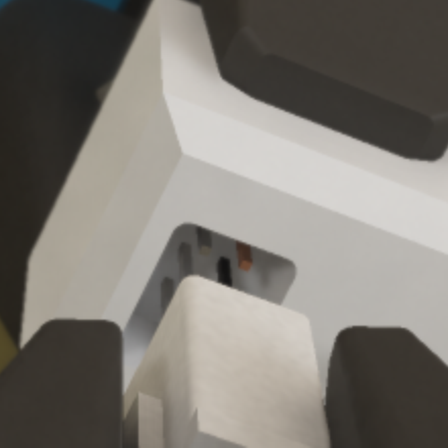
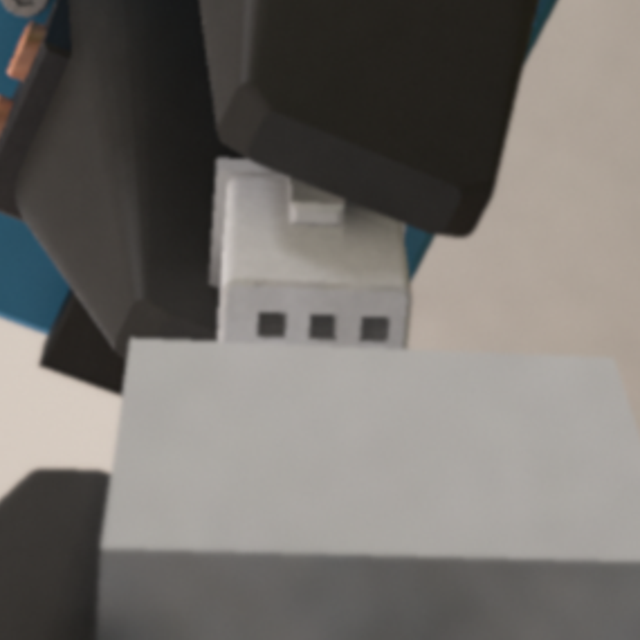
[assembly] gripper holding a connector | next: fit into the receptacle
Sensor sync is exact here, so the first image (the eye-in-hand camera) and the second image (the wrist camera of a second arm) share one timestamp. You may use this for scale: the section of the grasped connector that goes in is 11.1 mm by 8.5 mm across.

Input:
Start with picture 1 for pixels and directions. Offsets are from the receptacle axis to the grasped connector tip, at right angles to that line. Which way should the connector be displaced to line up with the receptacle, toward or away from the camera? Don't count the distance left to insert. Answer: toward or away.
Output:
away

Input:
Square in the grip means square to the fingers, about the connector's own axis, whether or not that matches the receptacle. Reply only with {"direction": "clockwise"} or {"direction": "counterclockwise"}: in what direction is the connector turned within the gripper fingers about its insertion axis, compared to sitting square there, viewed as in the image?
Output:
{"direction": "clockwise"}

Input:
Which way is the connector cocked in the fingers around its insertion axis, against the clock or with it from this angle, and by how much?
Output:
With the clock, 20°
